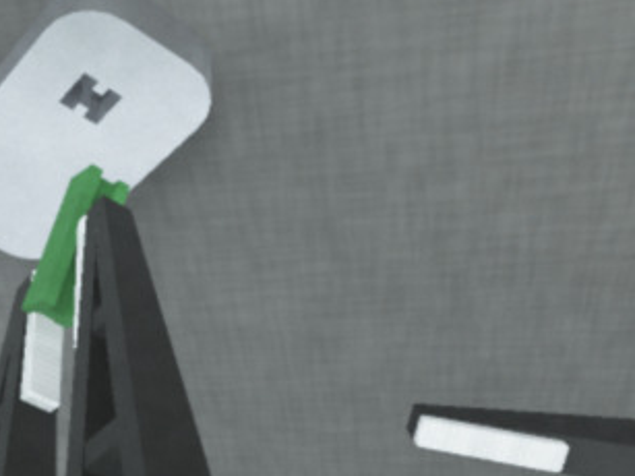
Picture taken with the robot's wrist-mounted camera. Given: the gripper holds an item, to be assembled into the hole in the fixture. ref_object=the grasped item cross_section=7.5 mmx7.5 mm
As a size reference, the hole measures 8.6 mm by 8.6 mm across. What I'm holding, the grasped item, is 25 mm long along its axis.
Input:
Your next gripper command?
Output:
Tilt the item's rear end 9° to the right and 17° nearer to the camera, pivoting on its tip. Move the item 4.3 mm to the left. Then slide it straight in.
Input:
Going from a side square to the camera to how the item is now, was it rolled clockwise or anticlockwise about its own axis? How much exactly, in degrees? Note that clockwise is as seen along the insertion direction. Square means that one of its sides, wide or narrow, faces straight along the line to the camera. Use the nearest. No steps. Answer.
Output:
21° clockwise
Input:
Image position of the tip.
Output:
[100, 181]
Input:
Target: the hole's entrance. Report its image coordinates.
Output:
[90, 99]
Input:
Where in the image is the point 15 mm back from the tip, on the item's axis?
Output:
[72, 259]
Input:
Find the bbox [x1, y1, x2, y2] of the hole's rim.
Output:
[59, 74, 121, 122]
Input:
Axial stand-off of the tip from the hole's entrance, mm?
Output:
20.8 mm
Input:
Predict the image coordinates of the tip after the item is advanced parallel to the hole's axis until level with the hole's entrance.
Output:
[113, 103]
